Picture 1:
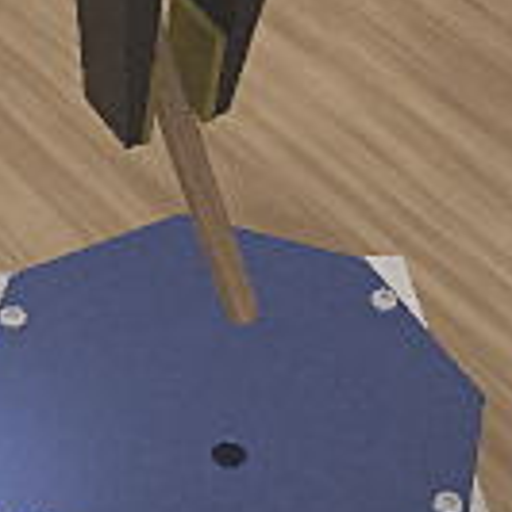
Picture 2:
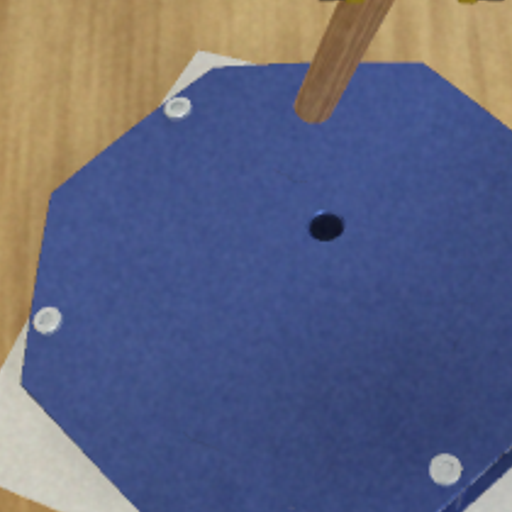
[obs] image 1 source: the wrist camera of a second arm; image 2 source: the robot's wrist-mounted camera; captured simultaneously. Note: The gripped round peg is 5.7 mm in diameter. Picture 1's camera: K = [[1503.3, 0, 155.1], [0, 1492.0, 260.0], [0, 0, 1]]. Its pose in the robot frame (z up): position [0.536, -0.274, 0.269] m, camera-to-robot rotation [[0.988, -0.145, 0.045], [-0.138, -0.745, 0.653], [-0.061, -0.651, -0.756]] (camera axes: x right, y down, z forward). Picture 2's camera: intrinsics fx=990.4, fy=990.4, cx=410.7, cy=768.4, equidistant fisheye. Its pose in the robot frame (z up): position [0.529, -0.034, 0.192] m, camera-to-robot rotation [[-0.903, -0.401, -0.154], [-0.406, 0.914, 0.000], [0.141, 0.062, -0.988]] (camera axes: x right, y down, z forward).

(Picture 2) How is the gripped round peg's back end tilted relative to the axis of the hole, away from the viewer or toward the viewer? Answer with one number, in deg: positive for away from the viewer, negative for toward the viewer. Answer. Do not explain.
-18
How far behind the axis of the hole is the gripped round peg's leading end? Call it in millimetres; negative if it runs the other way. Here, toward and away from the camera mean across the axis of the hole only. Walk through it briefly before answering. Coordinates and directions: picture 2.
Picture 2: tip at (313, 108), hole at (325, 225)
Picture 1: tip at (243, 315), hole at (229, 453)
Let g be the gap along the axis, d the offset away from picture 2's camera, and s the offset to the right in picture 2
s ≈ 0.8 mm
In picture 2 it looks 18.2 mm out along the axis: 0.53 g + 0.85 d = 18.2
In picture 1 it looks 23.7 mm out along the axis: 0.58 g - 0.49 d - 0.65 s = 23.7
Solving: g = 39.2 mm, d = -3.0 mm
Final answer: -3.0
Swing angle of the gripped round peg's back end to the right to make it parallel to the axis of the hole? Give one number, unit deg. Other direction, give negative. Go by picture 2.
-12
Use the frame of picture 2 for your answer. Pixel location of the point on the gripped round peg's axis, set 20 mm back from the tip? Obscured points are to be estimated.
(339, 53)
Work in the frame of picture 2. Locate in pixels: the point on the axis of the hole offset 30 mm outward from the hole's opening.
(310, 129)
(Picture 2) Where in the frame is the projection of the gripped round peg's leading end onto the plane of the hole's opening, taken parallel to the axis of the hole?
(332, 237)
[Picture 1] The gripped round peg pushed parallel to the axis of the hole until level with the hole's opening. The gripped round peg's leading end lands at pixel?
(215, 445)
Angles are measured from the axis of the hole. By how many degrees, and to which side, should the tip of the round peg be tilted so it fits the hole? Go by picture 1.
22° to the left
